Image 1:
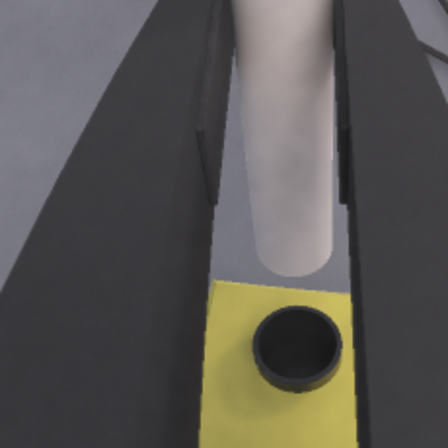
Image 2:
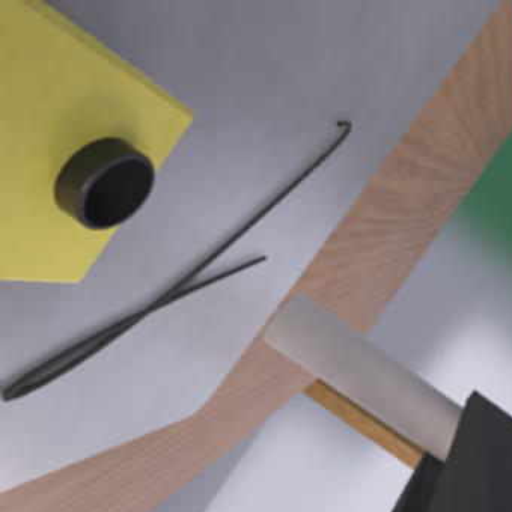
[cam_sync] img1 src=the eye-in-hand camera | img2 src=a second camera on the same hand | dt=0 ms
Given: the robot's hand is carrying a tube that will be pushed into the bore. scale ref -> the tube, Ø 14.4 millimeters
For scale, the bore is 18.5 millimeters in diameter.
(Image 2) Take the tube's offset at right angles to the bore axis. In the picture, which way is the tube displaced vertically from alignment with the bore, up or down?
Down
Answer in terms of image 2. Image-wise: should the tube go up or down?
Up
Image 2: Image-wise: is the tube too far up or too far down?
Too far down
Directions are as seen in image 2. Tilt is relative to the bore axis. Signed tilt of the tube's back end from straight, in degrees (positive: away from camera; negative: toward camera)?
+5°
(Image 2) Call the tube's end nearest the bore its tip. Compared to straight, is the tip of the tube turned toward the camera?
Yes
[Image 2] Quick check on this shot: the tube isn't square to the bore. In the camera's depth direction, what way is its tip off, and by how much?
Toward the camera, 5°
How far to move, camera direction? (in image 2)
1.4 mm toward the camera.
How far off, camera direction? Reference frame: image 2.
1.4 mm too far from the camera.
